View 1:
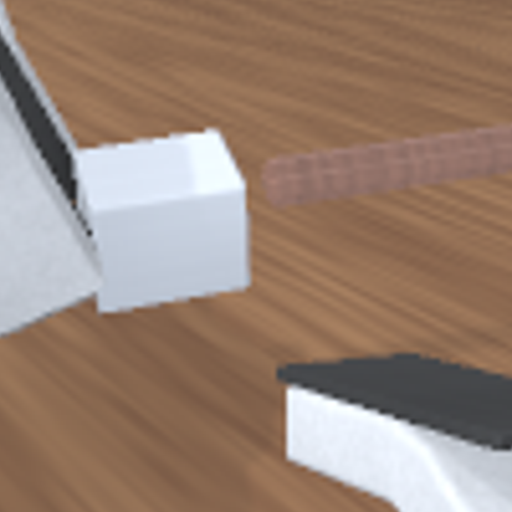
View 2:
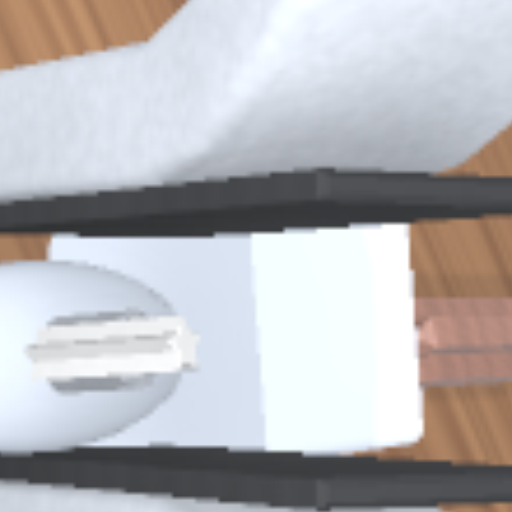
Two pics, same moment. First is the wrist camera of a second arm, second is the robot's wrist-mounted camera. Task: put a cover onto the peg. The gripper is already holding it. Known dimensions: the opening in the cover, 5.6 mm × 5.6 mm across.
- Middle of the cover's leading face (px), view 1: [233, 207]
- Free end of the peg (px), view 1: [264, 184]
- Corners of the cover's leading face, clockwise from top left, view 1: [217, 126], [246, 184], [250, 290], [222, 228]
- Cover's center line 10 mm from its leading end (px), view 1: [145, 221]
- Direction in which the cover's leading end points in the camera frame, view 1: [0.96, -0.14, 0.26]
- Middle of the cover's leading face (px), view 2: [318, 333]
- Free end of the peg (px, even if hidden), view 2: [391, 344]
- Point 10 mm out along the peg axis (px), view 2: [300, 347]
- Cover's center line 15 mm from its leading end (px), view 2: [170, 345]
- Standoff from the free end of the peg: 3.4 mm
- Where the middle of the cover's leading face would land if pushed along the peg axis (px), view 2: [349, 332]
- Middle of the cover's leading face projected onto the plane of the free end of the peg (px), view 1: [263, 202]

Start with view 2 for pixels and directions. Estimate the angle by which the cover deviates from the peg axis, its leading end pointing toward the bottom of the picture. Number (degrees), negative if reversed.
-2

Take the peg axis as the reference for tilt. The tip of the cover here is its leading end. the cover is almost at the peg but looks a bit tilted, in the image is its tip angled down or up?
its tip is angled up.

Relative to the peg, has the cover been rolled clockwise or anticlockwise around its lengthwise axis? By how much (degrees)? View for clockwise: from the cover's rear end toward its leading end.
12° clockwise

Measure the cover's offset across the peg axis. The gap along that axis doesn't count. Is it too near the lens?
No

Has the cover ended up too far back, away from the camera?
Yes

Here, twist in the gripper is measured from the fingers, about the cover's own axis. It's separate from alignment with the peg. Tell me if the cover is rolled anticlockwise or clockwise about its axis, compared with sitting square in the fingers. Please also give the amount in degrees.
3° anticlockwise
